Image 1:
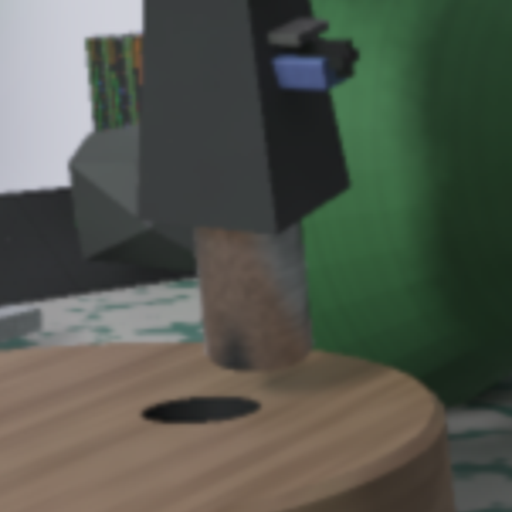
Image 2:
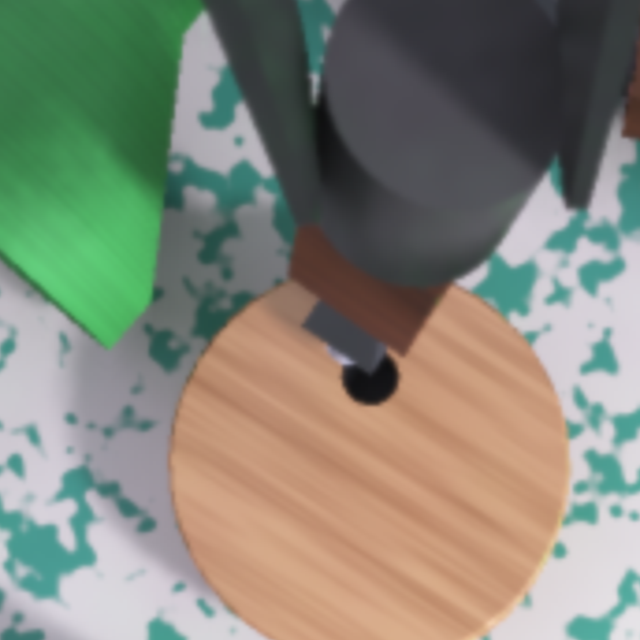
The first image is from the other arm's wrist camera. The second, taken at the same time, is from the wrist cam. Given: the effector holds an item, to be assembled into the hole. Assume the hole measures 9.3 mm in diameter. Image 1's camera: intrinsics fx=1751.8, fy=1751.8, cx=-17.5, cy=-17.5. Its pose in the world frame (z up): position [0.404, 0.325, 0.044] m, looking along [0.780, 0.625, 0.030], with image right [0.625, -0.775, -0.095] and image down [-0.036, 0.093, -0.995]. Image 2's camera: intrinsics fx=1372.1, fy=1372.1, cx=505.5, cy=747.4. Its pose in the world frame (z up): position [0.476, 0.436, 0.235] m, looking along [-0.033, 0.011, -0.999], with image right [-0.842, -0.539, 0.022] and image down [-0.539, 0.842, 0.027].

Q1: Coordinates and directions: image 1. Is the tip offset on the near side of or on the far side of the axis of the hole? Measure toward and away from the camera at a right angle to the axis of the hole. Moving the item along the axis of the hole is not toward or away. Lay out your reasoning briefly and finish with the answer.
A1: Image 1: tip at [259, 351], hole at [200, 409]
Image 2: tip at [349, 339], hole at [370, 376]
Let g be the gap along the axis, d the offset away from image 1's camera, and s the offset to the right in image 1
s ≈ 5.0 mm
In image 1 it looks 4.1 mm out along the axis: 0.98 g + 0.22 d = 4.1
In image 2 it looks -1.3 mm across the axis (right is positive): -0.95 d + 0.31 s = -1.3
Solving: g = 3.5 mm, d = 3.0 mm
So: Far side

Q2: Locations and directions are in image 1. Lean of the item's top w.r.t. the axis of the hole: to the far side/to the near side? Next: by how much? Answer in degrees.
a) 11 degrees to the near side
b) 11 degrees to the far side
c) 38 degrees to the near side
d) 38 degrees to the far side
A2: a

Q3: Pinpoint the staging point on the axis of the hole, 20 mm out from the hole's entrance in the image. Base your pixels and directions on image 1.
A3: [175, 151]

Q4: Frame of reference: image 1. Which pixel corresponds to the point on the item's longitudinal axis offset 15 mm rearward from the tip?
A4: [241, 168]

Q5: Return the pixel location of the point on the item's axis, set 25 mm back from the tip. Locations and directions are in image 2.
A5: [368, 292]

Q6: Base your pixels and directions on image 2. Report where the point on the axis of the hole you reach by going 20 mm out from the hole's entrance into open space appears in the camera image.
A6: [359, 343]

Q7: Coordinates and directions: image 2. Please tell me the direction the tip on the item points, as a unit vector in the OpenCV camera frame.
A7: [-0.22, -0.03, 0.98]

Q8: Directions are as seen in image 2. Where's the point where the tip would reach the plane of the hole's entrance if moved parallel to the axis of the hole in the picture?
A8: [351, 344]

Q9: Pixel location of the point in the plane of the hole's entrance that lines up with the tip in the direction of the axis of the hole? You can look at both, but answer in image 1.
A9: [263, 396]

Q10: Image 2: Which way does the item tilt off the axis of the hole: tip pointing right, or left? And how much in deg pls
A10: 11 degrees left

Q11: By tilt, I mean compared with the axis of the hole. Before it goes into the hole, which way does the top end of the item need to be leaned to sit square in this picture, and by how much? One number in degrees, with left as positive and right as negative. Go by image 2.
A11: 11°

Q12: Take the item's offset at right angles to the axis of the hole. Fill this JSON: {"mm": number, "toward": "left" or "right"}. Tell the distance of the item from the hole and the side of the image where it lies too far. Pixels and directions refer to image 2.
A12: {"mm": 3.0, "toward": "left"}

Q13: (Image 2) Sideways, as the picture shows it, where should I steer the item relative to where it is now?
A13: Further right
